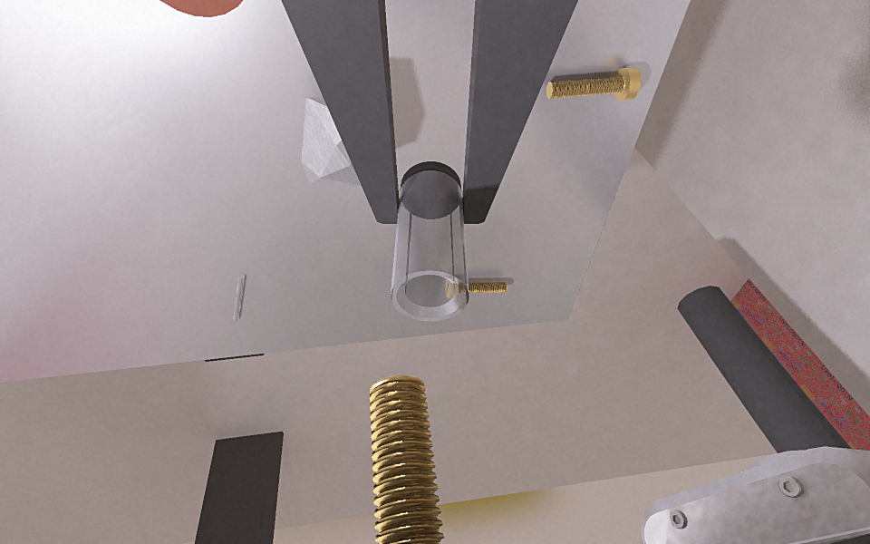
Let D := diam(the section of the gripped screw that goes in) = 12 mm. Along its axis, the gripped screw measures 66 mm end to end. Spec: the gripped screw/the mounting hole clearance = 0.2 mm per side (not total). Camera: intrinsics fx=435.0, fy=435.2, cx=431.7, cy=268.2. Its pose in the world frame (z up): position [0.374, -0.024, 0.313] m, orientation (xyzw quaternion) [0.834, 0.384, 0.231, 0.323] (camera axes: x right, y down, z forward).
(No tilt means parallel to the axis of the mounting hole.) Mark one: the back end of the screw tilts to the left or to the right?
right
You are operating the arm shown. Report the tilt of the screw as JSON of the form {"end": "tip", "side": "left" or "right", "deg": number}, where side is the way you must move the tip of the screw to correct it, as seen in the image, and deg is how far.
{"end": "tip", "side": "right", "deg": 8}
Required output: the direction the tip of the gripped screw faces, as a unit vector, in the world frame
[-0.05, 0.05, -1.00]
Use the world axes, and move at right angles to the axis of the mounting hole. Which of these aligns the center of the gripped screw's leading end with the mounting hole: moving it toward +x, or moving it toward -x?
+x
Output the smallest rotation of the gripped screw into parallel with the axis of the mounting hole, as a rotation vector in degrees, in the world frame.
[4, -8, -1]
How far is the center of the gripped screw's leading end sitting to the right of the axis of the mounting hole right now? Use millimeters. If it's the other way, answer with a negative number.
-6.6
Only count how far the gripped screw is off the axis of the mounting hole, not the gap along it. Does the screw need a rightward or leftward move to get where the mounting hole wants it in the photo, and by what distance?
Rightward, 6.6 mm
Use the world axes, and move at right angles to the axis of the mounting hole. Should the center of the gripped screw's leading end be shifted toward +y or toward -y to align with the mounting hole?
+y
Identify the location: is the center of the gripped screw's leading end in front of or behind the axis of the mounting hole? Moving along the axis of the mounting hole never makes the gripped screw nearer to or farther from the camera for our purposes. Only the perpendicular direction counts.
behind
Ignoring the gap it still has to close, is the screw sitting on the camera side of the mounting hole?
No
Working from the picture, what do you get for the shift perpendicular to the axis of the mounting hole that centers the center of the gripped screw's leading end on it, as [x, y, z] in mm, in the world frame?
[2.8, 6.1, 0.9]
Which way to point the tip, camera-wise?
Away from the camera.
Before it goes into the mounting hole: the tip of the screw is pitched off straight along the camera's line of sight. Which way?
Toward the lens
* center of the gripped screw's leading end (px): (397, 387)
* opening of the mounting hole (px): (429, 297)
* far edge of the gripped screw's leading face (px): (397, 398)
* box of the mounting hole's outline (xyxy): [404, 280, 454, 313]
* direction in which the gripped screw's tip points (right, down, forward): [-0.13, -0.76, 0.64]
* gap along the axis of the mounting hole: 23.2 mm
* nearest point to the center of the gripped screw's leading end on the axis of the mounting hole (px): (429, 383)
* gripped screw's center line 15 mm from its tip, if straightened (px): (392, 460)
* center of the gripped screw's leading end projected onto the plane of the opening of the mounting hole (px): (402, 301)
